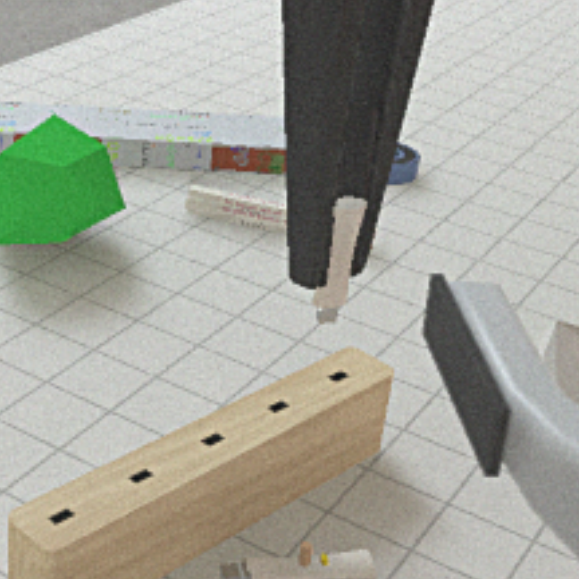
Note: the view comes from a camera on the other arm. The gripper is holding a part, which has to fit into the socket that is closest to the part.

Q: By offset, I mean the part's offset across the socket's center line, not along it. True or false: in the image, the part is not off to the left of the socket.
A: False
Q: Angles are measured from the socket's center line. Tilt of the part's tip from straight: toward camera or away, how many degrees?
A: Away, 7.6°
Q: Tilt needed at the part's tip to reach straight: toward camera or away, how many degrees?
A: Toward, 7.6°
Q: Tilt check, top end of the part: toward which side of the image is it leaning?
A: Right
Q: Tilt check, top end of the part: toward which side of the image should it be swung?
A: Left
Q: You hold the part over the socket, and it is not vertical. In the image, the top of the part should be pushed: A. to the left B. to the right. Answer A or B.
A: A
